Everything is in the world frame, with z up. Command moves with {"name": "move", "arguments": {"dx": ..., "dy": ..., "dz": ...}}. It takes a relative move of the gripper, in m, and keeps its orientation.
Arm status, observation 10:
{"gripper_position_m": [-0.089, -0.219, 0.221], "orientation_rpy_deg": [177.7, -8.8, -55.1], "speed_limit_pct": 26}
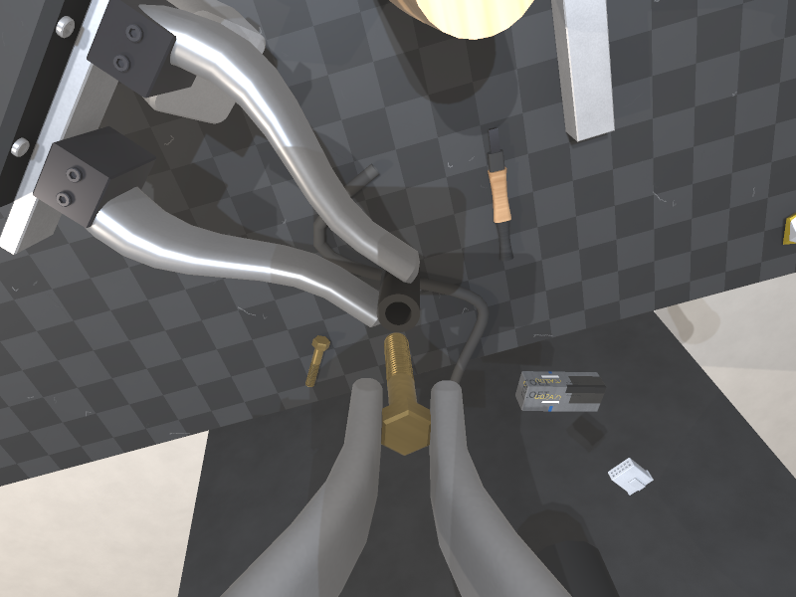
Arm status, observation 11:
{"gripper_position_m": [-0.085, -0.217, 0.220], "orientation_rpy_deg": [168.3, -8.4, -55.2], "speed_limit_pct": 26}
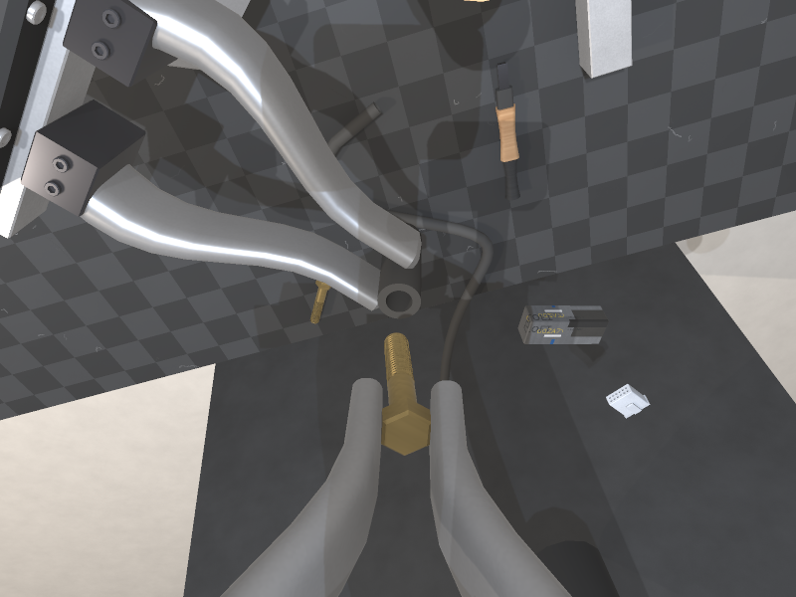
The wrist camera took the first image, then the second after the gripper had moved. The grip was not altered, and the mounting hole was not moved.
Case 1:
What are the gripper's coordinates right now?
[-0.085, -0.217, 0.220]

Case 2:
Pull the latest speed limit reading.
26%

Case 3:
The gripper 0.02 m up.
{"name": "move", "arguments": {"dx": 0.000, "dy": 0.000, "dz": 0.020}}

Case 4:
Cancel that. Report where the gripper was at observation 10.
[-0.089, -0.219, 0.221]
